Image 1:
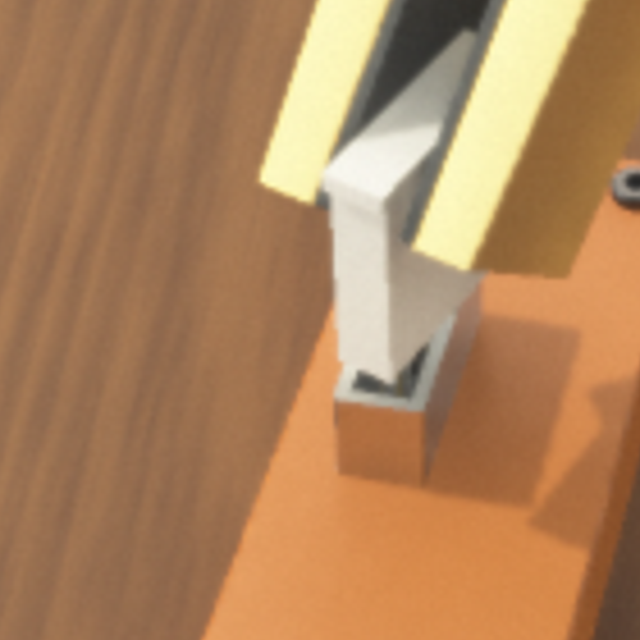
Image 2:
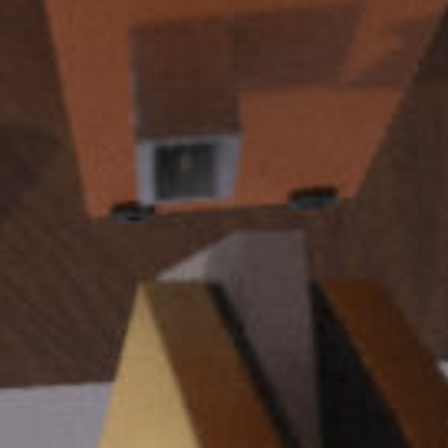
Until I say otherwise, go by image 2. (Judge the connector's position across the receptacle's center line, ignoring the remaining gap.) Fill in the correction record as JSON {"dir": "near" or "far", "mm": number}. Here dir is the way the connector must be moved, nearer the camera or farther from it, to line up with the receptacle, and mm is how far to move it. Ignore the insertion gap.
{"dir": "near", "mm": 4.6}
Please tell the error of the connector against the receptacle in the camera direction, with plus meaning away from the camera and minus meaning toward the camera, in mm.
+4.6 mm
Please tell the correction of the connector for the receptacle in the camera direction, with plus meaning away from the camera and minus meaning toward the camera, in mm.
-4.6 mm
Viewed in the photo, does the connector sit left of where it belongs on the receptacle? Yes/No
No
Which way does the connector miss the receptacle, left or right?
right
